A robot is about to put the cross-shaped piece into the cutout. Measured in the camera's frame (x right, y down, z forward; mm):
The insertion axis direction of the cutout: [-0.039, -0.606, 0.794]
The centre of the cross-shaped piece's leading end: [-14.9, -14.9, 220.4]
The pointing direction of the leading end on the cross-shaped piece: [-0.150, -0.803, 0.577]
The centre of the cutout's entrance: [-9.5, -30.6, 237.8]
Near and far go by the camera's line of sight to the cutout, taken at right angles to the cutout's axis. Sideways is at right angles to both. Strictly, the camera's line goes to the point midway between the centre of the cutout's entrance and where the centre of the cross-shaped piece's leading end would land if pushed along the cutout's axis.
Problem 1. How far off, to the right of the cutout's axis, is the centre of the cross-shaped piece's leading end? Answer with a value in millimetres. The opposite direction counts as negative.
-6.2
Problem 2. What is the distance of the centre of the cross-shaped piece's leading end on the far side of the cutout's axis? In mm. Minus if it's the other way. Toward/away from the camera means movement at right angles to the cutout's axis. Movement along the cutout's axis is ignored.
2.2
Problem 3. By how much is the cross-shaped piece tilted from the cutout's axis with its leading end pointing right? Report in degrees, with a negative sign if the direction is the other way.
-7
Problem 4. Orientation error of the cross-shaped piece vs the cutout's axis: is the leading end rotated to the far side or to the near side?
Near side
